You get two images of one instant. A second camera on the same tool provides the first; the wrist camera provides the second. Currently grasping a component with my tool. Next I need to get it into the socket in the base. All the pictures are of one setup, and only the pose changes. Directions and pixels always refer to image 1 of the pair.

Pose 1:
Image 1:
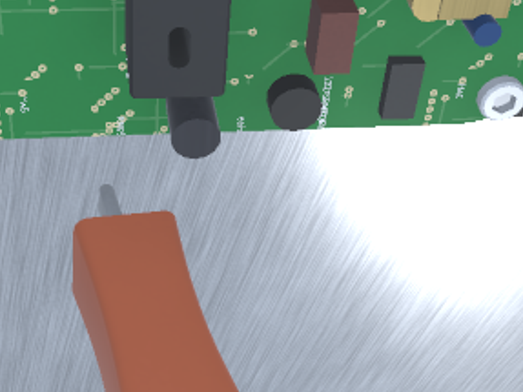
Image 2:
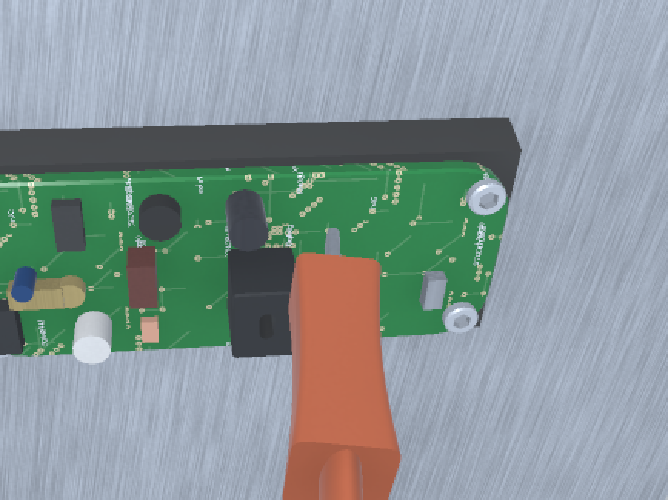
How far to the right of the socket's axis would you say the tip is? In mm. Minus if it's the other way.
-11

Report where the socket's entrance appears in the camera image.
(179, 47)

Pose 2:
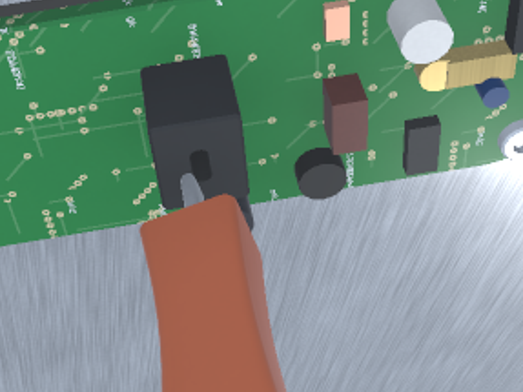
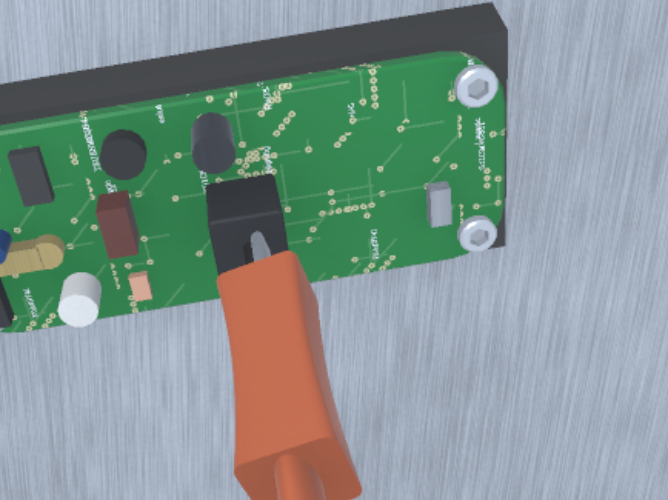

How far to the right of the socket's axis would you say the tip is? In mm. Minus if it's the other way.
-2

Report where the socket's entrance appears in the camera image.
(201, 166)

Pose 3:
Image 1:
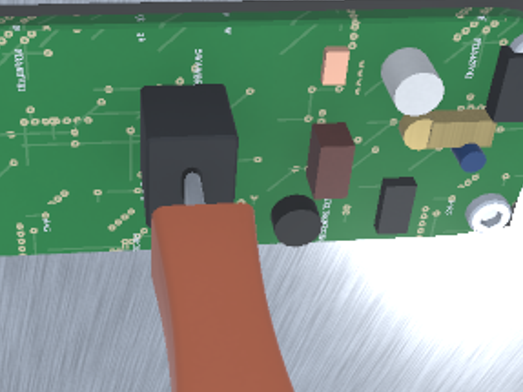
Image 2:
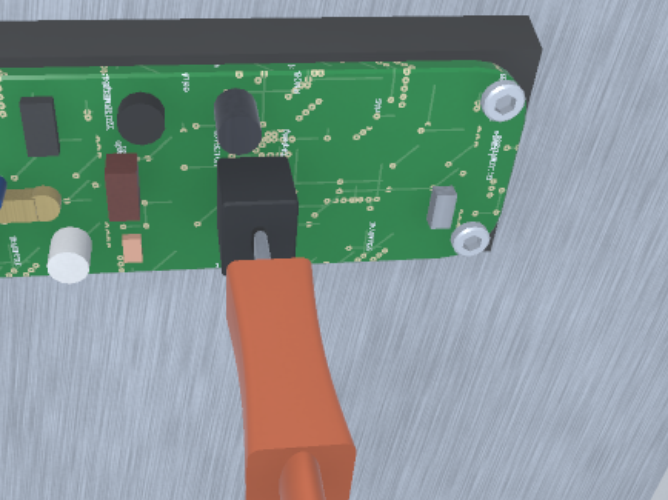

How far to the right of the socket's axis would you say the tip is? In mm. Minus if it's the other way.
0

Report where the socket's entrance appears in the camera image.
(191, 184)
